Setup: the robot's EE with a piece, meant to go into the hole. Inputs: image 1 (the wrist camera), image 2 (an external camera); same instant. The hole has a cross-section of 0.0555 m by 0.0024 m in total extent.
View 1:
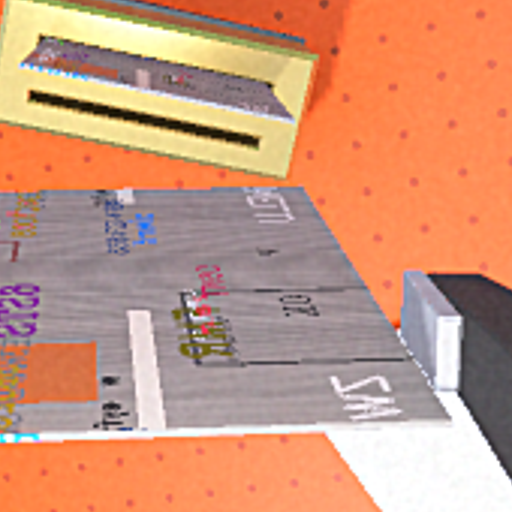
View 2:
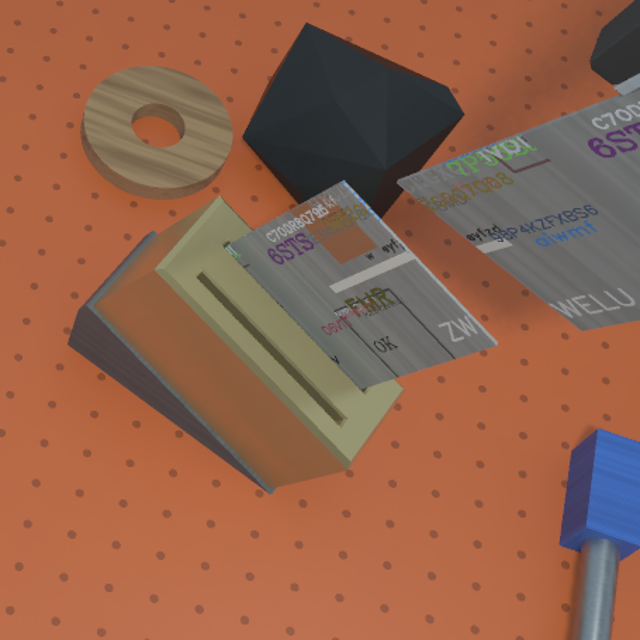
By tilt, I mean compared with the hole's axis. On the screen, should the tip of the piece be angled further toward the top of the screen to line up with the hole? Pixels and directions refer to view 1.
No

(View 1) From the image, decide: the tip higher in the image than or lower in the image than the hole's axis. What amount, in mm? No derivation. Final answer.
higher, 0.4 mm

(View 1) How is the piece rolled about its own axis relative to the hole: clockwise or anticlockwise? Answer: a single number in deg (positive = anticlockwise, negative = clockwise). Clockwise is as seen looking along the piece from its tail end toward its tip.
+12.0

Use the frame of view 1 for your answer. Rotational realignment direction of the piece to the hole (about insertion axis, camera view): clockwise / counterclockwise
clockwise

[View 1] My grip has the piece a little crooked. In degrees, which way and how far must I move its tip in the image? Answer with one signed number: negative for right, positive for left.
-2.9°

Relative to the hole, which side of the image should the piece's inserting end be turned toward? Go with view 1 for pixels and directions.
Right
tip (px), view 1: [143, 190]
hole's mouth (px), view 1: [145, 119]
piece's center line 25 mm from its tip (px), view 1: [151, 237]
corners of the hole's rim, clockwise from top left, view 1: [30, 90], [260, 138], [258, 147], [28, 100]
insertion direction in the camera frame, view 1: [-0.03, -0.22, 0.97]
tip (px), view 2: [490, 257]
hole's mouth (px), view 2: [271, 348]
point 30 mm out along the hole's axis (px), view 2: [338, 321]
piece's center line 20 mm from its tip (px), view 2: [562, 237]
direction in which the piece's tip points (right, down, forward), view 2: [-0.35, 0.17, 0.92]
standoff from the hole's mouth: 84.1 mm
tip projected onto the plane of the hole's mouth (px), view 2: [271, 346]
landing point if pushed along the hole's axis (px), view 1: [143, 117]

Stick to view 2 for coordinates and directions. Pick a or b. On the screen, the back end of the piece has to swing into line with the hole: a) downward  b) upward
b
